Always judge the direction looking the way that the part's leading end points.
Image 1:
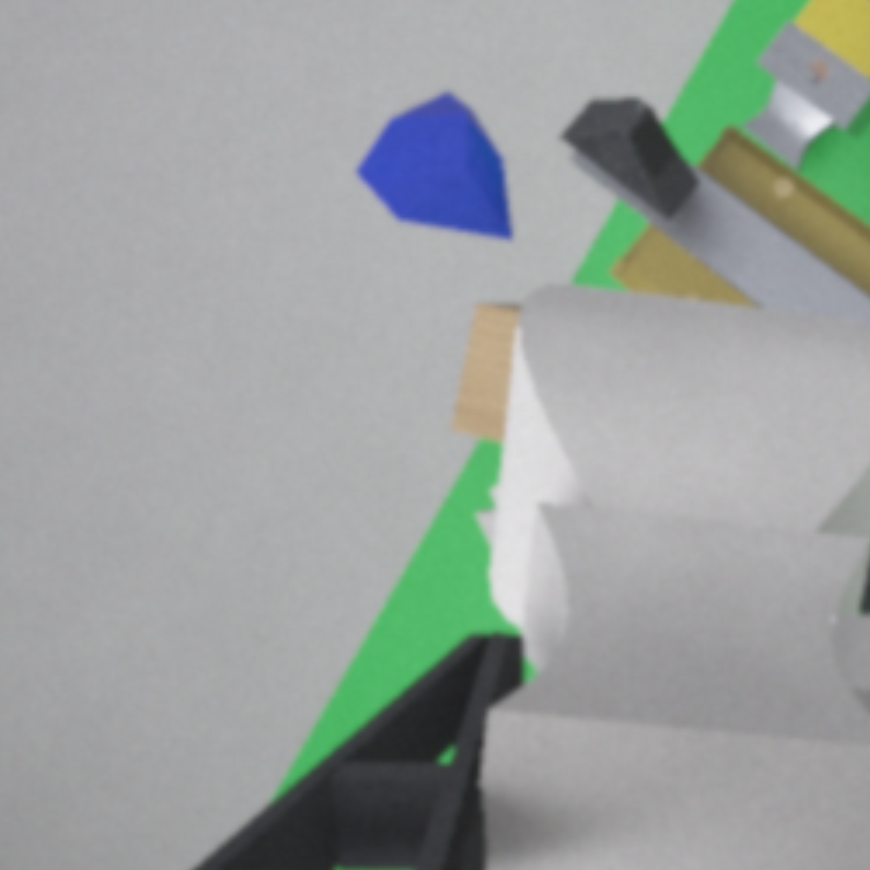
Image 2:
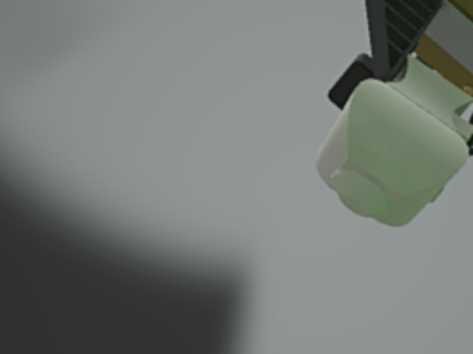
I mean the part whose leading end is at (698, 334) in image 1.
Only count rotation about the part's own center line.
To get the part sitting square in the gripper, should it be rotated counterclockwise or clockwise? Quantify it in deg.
Counterclockwise, 8°
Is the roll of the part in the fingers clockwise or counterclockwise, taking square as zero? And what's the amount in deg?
Clockwise, 8°
